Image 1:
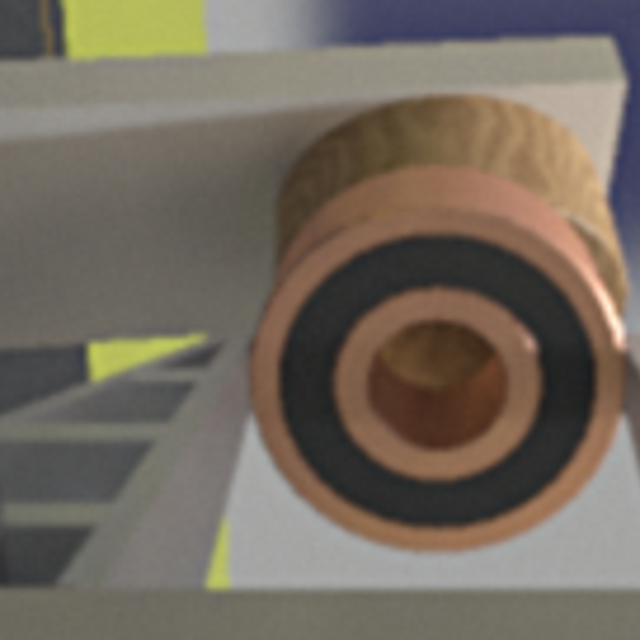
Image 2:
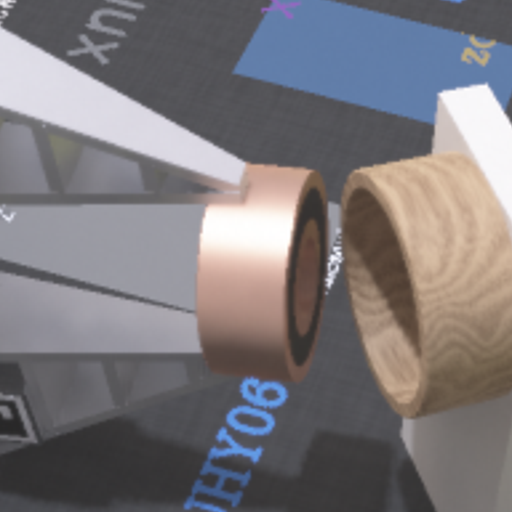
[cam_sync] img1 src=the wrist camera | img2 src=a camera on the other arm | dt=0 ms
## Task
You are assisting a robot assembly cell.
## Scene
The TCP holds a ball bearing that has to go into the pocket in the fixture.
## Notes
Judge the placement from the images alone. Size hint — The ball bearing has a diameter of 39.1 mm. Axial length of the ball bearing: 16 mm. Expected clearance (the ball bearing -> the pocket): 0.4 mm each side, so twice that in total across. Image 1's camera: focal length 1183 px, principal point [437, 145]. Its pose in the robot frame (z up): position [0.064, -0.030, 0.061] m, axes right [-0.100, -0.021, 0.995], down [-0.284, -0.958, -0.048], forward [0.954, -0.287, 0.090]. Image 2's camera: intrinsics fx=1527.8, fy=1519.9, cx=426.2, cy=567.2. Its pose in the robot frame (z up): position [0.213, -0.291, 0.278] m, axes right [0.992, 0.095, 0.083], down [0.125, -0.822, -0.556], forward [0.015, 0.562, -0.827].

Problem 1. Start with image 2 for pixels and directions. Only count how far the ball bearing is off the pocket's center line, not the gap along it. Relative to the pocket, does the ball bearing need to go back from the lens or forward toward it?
Forward toward the lens, 10 mm.
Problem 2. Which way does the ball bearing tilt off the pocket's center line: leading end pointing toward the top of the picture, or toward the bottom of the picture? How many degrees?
18 degrees down
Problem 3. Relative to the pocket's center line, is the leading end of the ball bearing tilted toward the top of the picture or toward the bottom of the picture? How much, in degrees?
18 degrees down
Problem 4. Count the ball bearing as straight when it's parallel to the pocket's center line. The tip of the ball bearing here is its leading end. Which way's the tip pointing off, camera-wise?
Toward the camera.
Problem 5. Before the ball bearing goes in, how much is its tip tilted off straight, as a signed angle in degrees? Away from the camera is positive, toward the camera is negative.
-25°
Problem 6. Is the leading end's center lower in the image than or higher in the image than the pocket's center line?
higher
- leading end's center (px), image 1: [437, 328]
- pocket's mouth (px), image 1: [453, 319]
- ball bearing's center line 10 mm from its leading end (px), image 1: [437, 363]
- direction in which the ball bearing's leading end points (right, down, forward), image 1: [0.00, -0.23, 0.97]
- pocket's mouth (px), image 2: [380, 297]
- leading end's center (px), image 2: [307, 277]
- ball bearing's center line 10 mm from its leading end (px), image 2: [254, 272]
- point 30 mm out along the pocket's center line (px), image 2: [221, 332]
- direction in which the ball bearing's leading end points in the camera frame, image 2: [0.99, 0.12, -0.10]
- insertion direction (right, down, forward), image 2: [0.93, -0.26, 0.26]
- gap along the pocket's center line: 10 mm
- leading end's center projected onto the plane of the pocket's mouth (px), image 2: [358, 266]
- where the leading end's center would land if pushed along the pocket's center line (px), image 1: [429, 262]
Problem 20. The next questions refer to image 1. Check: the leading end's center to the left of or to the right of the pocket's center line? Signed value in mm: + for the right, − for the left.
-2
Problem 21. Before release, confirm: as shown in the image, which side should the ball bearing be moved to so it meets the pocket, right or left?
Right
